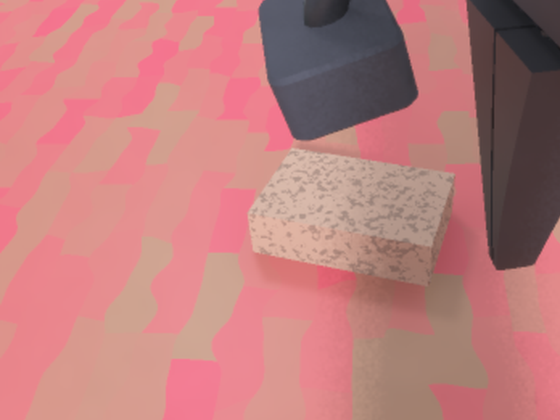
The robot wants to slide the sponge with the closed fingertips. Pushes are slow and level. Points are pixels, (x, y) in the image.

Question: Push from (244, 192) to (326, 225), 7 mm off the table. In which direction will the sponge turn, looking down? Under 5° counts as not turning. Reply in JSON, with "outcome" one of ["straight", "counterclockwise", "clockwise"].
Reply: {"outcome": "counterclockwise"}
